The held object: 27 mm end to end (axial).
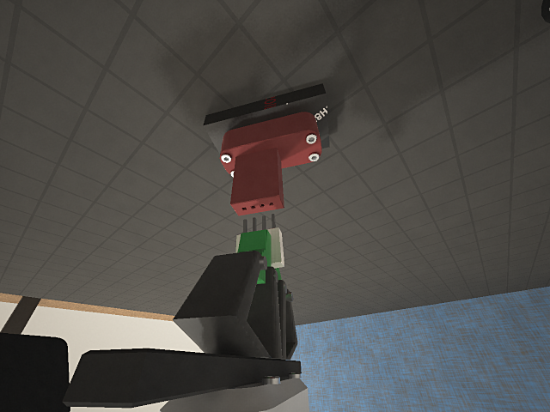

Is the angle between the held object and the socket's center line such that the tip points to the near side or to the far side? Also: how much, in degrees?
0 degrees
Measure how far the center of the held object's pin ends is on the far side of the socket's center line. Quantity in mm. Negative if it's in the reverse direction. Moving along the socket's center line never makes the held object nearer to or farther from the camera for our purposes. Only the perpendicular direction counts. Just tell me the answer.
0.0
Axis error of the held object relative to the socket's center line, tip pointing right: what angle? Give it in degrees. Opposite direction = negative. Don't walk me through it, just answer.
-2
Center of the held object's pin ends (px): [259, 217]
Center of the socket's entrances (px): [257, 206]
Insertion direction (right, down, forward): [-0.03, -0.80, 0.59]
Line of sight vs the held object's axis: 56 degrees
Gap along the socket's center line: 6.9 mm
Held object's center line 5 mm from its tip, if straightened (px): [258, 225]
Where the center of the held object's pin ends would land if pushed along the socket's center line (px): [259, 206]
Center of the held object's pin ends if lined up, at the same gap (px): [257, 217]
